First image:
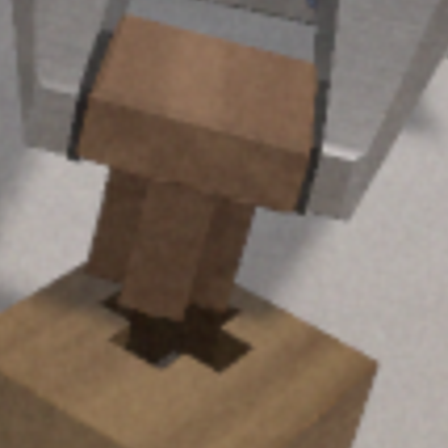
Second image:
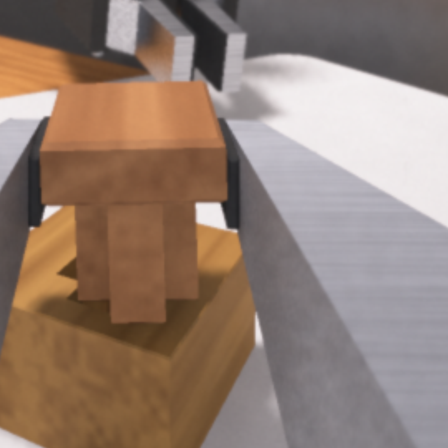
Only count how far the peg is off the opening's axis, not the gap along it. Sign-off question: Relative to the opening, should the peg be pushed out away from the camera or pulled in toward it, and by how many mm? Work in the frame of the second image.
Out away from the camera, 6.8 mm
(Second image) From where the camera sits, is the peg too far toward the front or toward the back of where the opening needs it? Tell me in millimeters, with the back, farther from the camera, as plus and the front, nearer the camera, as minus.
-6.8 mm
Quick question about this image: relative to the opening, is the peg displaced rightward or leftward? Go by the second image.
It's displaced rightward.
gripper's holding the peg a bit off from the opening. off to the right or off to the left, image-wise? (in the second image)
to the right
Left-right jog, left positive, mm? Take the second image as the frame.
3.9 mm
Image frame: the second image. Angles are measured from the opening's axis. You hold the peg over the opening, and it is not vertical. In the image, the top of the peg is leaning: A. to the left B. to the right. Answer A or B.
A
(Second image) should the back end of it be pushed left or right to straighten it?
right
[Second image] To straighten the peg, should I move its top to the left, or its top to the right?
Top to the right
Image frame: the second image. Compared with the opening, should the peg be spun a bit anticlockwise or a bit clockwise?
clockwise
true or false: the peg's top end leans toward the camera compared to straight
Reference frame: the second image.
true
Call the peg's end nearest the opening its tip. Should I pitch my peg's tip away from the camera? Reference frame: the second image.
No.
